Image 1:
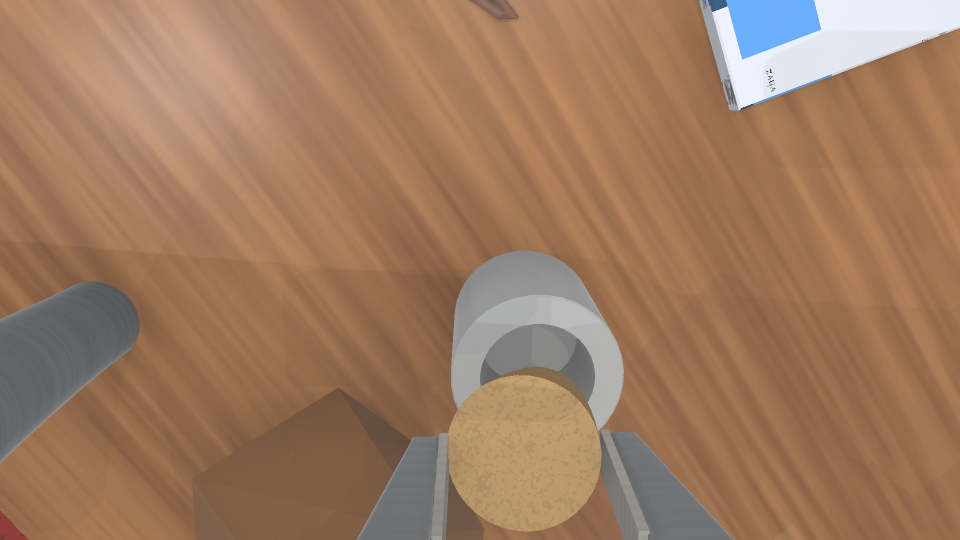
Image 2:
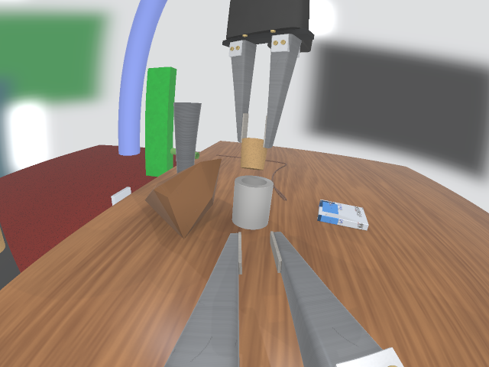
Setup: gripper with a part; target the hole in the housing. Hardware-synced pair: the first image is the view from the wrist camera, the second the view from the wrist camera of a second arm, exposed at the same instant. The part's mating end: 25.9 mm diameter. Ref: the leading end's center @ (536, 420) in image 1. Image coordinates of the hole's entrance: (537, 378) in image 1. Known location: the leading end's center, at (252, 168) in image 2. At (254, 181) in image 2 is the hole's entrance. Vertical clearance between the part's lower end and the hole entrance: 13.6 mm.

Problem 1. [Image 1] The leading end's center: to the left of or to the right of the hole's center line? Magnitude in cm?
0.22 cm left
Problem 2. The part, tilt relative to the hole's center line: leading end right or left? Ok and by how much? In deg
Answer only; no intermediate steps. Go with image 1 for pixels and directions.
6.8 degrees right
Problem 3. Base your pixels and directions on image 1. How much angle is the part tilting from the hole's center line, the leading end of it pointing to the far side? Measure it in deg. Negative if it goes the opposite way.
16.5
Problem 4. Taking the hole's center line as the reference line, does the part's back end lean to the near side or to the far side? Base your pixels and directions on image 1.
Near side
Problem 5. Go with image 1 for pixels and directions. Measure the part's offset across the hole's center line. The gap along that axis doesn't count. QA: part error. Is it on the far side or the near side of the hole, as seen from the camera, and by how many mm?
Far side, 3.6 mm
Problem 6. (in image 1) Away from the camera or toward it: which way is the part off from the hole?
away
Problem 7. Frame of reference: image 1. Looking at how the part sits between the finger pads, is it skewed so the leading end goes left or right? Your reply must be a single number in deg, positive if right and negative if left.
9.9
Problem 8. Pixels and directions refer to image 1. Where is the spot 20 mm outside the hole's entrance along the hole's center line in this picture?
(546, 416)
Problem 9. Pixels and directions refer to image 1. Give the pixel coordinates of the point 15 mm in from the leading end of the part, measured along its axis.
(530, 435)
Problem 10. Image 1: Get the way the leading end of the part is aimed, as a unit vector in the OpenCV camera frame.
[0.15, 0.00, 0.99]
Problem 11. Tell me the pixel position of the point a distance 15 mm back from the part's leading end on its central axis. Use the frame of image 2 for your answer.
(253, 154)
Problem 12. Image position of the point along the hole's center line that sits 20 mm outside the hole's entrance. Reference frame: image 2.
(256, 162)
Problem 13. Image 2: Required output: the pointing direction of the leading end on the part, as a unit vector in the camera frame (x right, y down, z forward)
[-0.11, 0.99, 0.01]
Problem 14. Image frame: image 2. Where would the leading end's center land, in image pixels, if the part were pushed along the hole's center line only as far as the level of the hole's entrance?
(250, 181)
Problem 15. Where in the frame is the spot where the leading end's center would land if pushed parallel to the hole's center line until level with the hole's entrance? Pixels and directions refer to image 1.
(531, 394)
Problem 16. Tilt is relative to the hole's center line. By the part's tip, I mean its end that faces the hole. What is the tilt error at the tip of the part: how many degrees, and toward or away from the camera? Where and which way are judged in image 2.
17.8° toward the camera
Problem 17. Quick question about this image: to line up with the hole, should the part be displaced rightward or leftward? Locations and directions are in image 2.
It should be displaced rightward.
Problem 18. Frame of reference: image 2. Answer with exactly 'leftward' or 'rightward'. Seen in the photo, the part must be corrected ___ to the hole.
rightward
